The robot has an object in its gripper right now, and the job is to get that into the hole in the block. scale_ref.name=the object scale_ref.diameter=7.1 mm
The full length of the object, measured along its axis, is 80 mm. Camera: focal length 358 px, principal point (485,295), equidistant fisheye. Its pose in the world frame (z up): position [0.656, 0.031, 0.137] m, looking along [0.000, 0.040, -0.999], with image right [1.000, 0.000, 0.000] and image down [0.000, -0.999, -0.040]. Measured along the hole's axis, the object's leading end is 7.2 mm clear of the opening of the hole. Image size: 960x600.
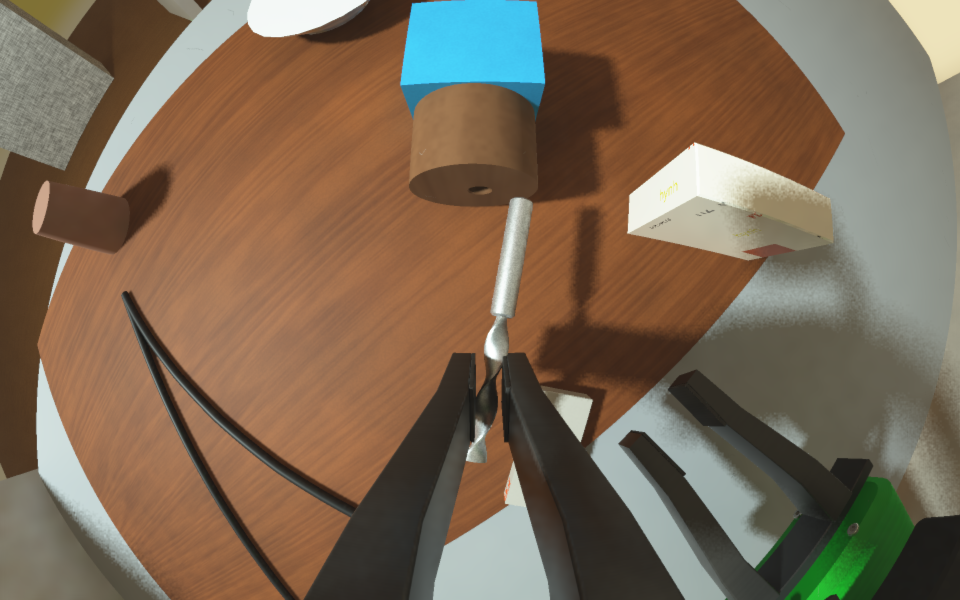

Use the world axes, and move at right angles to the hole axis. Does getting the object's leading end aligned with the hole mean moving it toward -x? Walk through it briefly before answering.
Move to the right ≈ -13.6 mm, along [1.00, 0.00, 0.04]
Move away from the viewer ≈ 11.3 mm, along [0.04, 0.00, -1.00]
x: -13.6 × 1.0 + 11.3 × 0.04 = -13.1 mm
Answer: Yes
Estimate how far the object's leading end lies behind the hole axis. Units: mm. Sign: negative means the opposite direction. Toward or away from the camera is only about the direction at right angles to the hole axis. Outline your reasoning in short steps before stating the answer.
Leading end at (522,200), hole at (479,190)
Gap along the axis ≈ 7.2 mm
Pushed straight in, it lands at (521,178)
Its miss has a component of 11.7 px toward the viewer
Scale that way ≈ 1.04 px/mm
Offset = 11.7 / 1.04 = 11.2 mm
Answer: -11.2
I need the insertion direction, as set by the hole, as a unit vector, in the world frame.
[0.00, 1.00, 0.00]
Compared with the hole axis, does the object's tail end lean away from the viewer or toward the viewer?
Toward
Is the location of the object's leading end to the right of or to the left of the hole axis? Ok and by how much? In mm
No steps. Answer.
13.6 mm right
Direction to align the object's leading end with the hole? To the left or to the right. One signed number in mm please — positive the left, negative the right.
13.6
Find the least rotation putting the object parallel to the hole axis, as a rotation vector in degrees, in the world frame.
[3, 0, 10]
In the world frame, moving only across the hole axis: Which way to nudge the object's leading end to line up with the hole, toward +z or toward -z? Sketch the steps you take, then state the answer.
Move to the right ≈ -13.6 mm, along [1.00, 0.00, 0.04]
Move away from the viewer ≈ 11.3 mm, along [0.04, 0.00, -1.00]
z: -13.6 × 0.04 + 11.3 × -1.0 = -11.8 mm
Answer: -z
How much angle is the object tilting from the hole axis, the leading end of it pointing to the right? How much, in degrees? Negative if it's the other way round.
10
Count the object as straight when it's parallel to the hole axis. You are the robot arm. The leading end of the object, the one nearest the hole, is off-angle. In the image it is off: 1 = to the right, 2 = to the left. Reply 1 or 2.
1
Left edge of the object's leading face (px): (512,199)
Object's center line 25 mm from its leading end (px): (508,280)
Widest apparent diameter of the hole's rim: 22 px
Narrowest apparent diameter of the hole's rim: 7 px
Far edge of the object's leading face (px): (521,203)
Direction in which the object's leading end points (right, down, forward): [0.18, -0.98, 0.10]
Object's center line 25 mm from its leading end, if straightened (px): (523,282)
